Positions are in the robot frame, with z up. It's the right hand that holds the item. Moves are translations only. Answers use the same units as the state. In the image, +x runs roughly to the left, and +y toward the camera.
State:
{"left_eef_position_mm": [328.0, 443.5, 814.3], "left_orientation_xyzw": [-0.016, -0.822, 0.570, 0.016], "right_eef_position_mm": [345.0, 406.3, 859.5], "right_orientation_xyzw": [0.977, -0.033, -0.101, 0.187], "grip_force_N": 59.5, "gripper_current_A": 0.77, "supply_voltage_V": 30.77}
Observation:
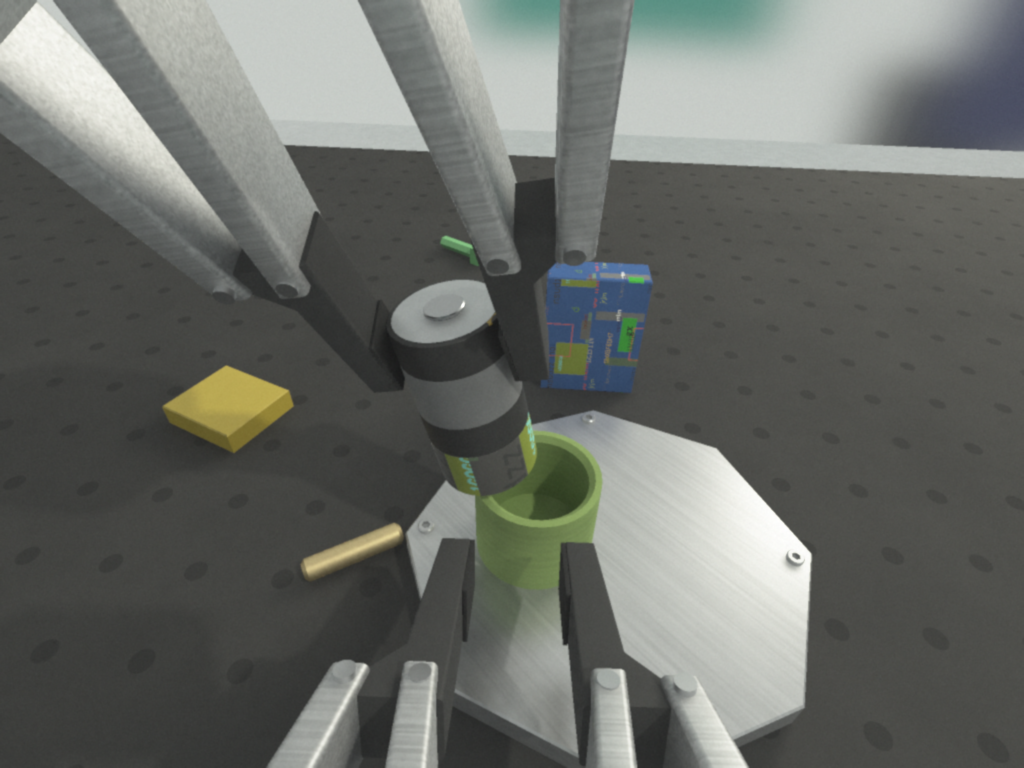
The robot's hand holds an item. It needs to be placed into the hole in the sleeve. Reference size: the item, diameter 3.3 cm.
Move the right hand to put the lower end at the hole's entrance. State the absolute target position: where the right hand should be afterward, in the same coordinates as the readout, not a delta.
[328.0, 408.4, 853.2]
